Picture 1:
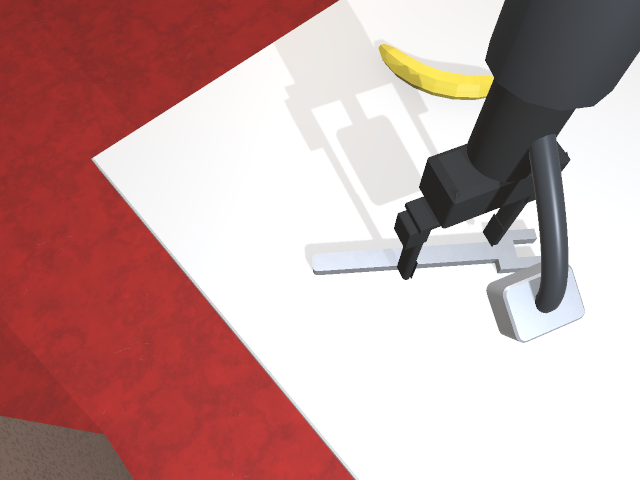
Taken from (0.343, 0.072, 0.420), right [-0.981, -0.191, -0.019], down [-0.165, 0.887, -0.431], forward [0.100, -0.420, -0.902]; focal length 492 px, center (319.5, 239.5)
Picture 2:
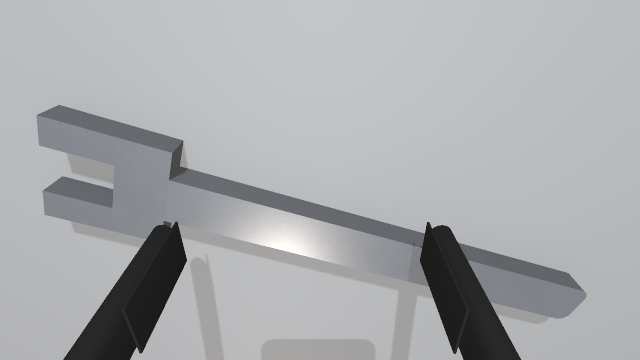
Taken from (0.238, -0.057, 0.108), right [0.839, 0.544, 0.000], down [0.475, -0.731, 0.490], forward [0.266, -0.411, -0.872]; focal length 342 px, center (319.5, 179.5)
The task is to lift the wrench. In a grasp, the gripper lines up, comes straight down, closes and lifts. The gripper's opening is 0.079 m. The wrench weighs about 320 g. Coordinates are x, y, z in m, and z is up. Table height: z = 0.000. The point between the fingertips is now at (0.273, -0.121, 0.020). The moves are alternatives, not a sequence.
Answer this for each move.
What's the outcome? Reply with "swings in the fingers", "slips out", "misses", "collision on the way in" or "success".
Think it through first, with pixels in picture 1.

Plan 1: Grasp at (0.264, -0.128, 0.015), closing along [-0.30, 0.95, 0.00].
Open fingertips: (447, 213) and (468, 293)
Their height above the table: 0.015 m
Way in: clear.
Between the pads: nothing. They close 0.005 m short of it.
Answer: misses

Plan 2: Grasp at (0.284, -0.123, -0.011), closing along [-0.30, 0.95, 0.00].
Open fingertips: (421, 227) and (438, 304)
Their height above the table: -0.011 m
Way in: a finger hits the table at (450, 300).
Answer: collision on the way in

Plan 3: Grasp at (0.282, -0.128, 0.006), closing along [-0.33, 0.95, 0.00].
Open fingertips: (425, 215) and (445, 293)
Their height above the table: 0.006 m
Way in: clear.
The fingers overlap it by 0.004 m from their tips.
Width at the pads: 0.017 m
Once gripped, the pads press on it head-on.
Weight: about 320 g
Center of mass: (435, 256), 0.000 m horizontally from the middle of where it's gripped
The pads can hold that.
Answer: success

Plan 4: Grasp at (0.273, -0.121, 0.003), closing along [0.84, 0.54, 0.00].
Open fingertips: (404, 277) and (481, 247)
Their height above the table: 0.003 m
Way in: a finger hits the wrench at (482, 242).
Answer: collision on the way in

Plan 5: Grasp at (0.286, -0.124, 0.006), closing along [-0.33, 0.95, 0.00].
Open fingertips: (421, 217) and (441, 296)
Their height above the table: 0.006 m
Way in: clear.
The fingers overlap it by 0.004 m from their tips.
Width at the pads: 0.017 m
Once gripped, the pads press on it head-on.
Weight: about 320 g
Center of mass: (435, 256), 0.005 m horizontally from the middle of where it's gripped
The pads can hold that.
Answer: success
